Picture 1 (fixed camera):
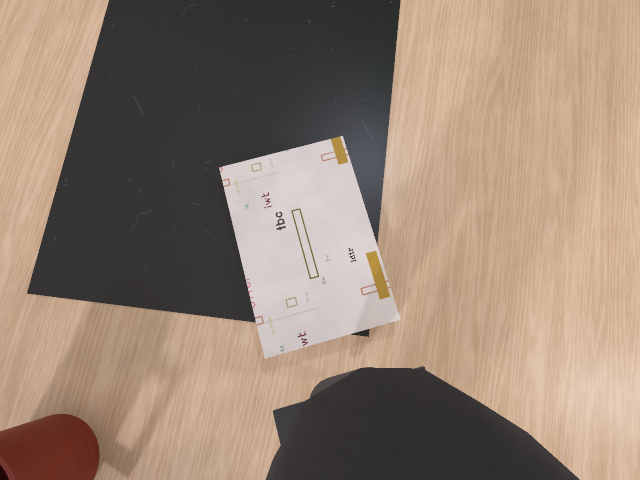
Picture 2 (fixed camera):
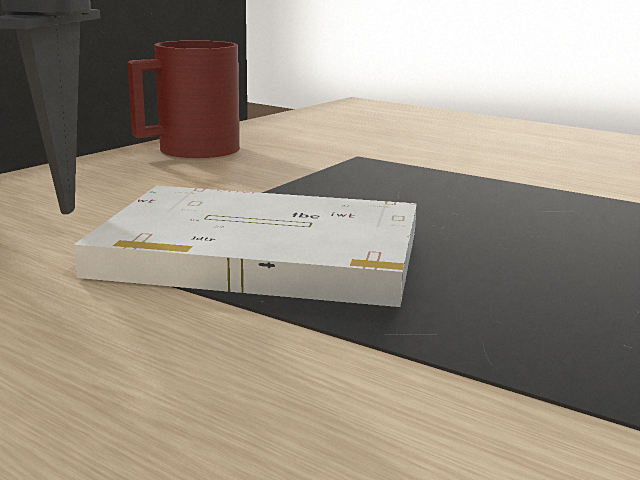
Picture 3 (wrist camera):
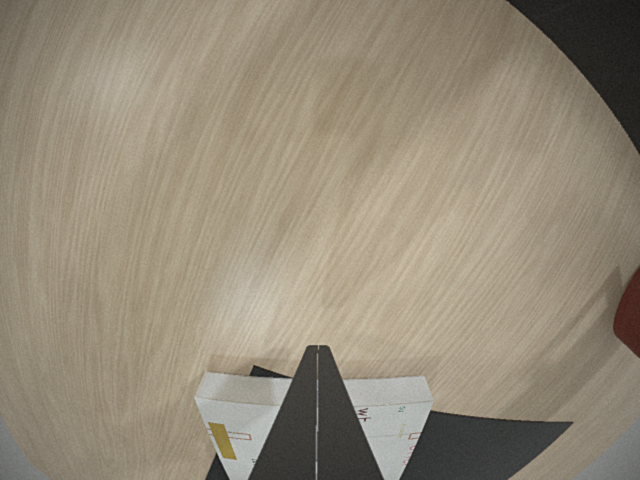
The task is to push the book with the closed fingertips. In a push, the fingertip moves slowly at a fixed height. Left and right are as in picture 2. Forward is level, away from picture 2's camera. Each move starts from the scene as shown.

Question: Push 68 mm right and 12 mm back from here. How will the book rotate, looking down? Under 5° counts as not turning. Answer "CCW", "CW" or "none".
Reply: none

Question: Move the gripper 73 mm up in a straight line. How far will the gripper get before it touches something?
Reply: All the way

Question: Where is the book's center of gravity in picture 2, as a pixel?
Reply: [260, 237]

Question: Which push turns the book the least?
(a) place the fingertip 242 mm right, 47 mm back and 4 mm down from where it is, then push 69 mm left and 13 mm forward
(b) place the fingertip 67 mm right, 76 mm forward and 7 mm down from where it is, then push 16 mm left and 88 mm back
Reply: (a)

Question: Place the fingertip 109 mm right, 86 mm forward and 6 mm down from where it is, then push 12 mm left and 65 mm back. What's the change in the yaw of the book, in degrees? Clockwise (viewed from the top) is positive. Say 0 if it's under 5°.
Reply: -10

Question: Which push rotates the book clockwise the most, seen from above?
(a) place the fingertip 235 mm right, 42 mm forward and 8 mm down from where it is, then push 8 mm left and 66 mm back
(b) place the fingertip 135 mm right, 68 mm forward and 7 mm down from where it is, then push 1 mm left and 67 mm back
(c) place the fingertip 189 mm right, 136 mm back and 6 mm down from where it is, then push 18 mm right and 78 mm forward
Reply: (a)

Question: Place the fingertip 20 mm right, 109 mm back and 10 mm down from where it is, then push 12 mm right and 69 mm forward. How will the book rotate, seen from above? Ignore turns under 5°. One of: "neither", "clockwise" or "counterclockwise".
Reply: clockwise

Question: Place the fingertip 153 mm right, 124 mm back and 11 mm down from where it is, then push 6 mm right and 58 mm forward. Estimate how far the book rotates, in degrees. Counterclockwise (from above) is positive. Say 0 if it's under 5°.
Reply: 11

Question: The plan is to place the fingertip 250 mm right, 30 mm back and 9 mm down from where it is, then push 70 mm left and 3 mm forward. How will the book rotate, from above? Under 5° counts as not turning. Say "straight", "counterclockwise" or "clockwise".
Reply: straight

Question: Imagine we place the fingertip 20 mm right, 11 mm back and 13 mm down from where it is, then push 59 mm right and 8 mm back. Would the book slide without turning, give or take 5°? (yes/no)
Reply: yes
